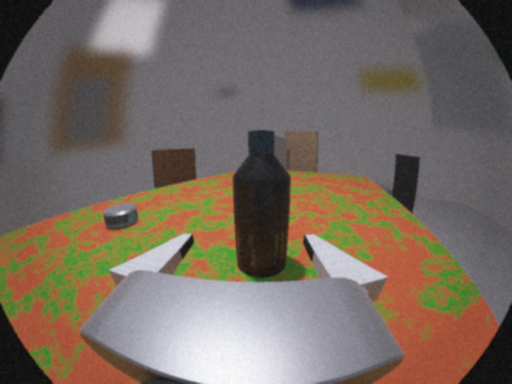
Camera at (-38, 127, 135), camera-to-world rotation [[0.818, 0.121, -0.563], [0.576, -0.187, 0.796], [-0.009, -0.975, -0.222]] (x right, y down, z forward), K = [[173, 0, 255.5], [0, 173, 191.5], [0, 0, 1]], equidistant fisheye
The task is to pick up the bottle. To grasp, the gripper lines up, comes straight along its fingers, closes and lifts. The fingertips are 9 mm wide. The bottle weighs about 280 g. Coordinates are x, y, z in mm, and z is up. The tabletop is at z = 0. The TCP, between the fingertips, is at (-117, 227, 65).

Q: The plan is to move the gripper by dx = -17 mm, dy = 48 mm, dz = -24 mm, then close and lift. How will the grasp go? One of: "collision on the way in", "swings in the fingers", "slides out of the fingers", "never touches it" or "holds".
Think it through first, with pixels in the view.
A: Open fingertips: (221, 236) and (302, 236)
Their height above the table: 41 mm
Way in: clear.
The fingers overlap it by 23 mm from their tips.
Width at the pads: 60 mm
Once gripped, the pads press on it about 20° from head-on.
Weight: about 280 g
Center of mass: (261, 215)
The pads can hold that.
Answer: holds
